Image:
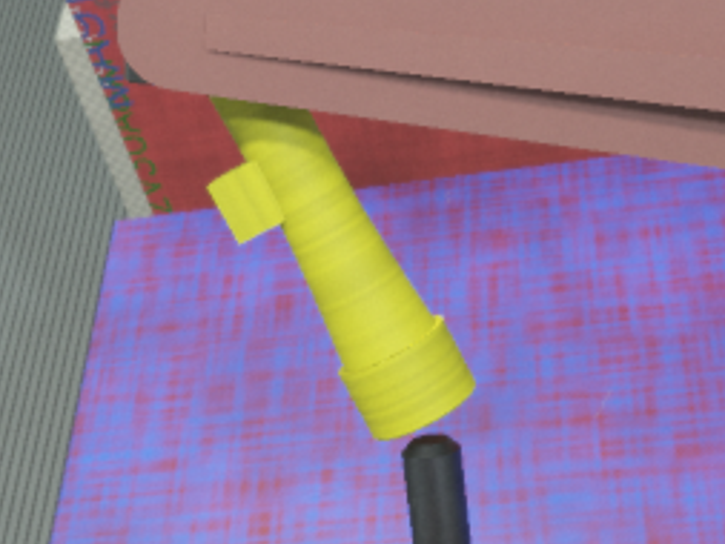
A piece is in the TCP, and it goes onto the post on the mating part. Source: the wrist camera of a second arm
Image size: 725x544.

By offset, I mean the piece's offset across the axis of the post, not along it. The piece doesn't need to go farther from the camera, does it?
No, it doesn't.

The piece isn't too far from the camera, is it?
Yes, it is.

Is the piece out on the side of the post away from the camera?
Yes

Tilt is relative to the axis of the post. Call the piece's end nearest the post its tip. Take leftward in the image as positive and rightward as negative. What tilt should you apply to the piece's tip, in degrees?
21°

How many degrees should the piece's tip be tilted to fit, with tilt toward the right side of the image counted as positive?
-21°
